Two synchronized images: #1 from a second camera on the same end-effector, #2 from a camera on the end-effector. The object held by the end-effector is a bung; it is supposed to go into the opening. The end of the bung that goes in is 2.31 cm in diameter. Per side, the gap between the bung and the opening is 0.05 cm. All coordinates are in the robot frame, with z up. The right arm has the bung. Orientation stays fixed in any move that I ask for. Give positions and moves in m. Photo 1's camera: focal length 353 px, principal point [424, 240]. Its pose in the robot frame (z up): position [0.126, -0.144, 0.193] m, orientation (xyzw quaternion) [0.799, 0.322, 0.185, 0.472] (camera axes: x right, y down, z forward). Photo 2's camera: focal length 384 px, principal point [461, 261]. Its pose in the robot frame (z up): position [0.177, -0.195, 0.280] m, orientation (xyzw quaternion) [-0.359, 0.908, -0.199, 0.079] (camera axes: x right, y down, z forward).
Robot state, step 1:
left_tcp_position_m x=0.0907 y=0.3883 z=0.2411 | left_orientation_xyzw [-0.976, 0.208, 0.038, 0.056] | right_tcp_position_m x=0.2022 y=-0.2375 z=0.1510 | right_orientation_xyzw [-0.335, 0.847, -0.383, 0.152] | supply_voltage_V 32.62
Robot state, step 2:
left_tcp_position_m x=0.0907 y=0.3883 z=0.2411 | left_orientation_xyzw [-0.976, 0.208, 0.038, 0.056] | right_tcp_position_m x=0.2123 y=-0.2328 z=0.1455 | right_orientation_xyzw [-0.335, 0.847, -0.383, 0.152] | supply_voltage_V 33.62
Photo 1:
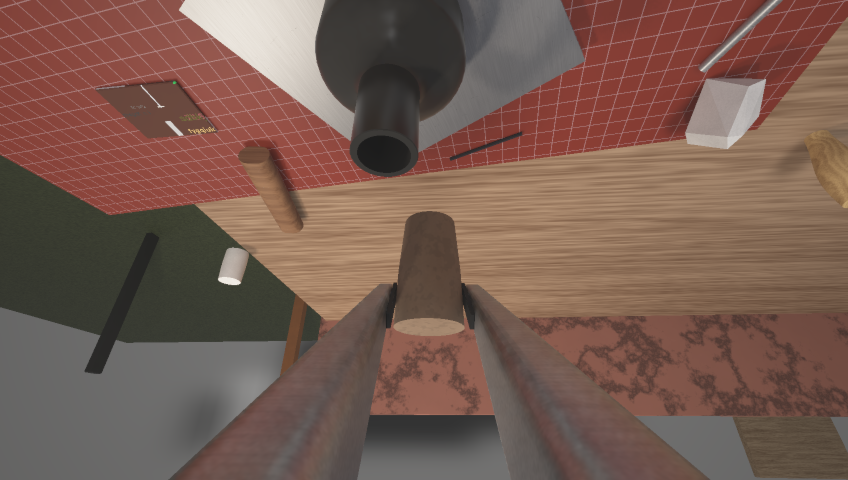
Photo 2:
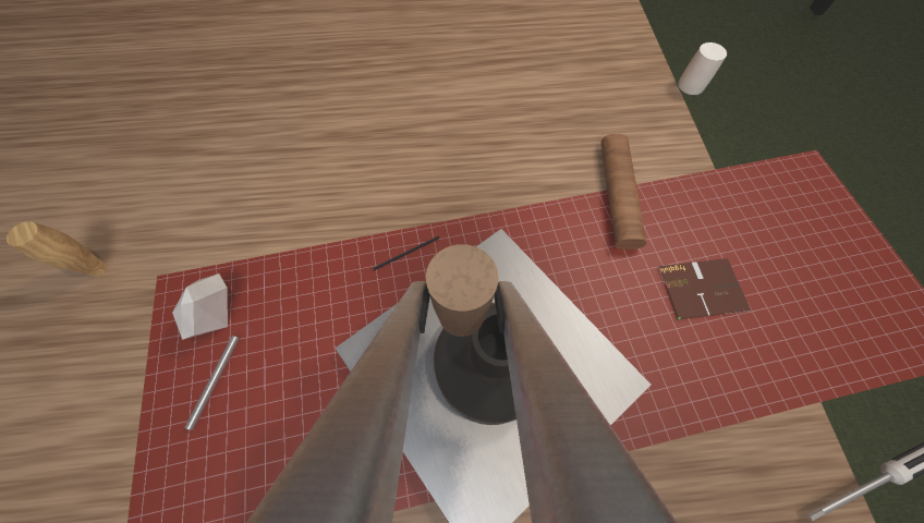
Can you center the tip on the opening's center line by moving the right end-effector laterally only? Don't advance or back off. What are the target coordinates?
x=0.1966 y=-0.2460 z=0.1455

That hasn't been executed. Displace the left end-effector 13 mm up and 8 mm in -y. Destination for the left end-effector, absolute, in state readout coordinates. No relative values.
x=0.0907 y=0.3803 z=0.2541
